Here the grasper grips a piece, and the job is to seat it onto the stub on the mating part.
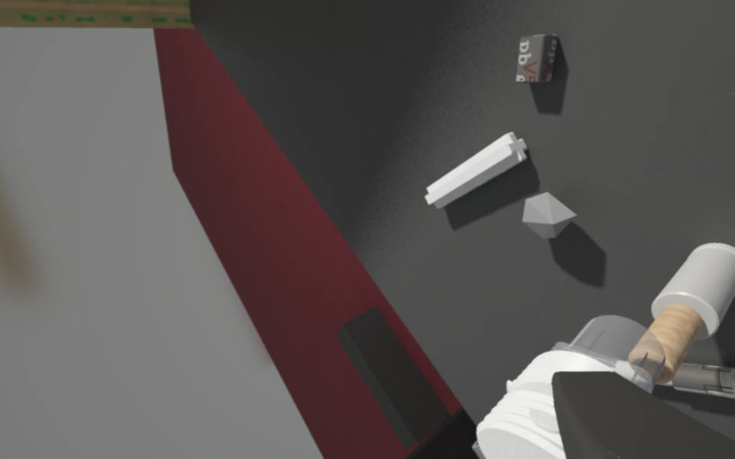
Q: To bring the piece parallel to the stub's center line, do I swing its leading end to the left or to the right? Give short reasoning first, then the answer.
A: Leading end at (621, 346)
30 mm back along its center line: (581, 407)
If it were straight, that would be at (576, 404)
The difference has a component of 6.1 px to the right
At about 5.04 px/mm, that's 6.1 / 5.04 = 1.2 mm
Its back end leans asin(1.2 / 30) = 2° that way, so its leading end points to the left
So: Right
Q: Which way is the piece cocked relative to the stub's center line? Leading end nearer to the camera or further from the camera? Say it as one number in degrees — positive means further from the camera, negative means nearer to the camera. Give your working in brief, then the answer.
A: If it were straight, the piece would be seen about 38° from end-on
It's seen about 37° from end-on
Its back end leans 38 - 37 = 1° nearer to the camera, so its leading end points further from the camera
So: 1
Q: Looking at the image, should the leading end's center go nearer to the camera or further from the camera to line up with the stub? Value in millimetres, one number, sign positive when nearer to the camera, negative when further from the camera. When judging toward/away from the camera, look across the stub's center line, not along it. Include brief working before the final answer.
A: Leading end at (621, 346), stub at (648, 369)
Gap along the axis ≈ 12.4 mm
Pushed straight on, it lands at (636, 327)
Its miss has a component of 30.0 px nearer to the camera
Scale that way ≈ 2.55 px/mm
Offset = 30.0 / 2.55 = 11.8 mm
So: -11.8
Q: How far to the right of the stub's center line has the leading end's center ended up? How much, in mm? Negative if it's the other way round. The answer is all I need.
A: -8.3
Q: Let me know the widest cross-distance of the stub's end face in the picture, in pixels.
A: 34
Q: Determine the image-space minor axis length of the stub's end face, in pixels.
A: 20
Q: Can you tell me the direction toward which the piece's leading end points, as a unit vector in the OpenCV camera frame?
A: [0.75, -0.31, 0.59]
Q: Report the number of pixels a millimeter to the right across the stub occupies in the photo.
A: 4.1
